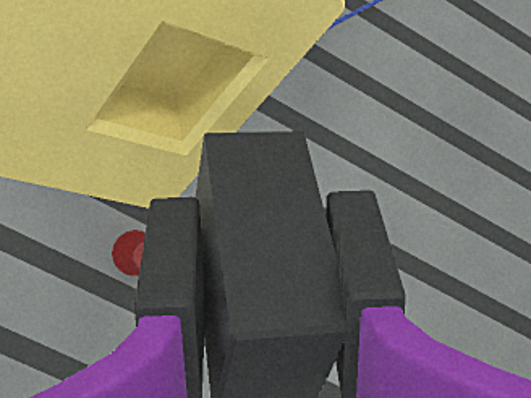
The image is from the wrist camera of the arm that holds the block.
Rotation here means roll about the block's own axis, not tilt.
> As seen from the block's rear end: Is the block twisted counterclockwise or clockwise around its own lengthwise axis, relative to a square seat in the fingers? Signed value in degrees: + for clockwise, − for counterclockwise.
+9
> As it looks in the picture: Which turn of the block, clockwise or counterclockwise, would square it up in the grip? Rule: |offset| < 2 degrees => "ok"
Counterclockwise
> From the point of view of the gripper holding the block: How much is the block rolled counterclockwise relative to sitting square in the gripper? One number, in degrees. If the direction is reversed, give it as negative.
-9
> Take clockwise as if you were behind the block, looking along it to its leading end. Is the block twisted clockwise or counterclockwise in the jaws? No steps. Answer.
Clockwise
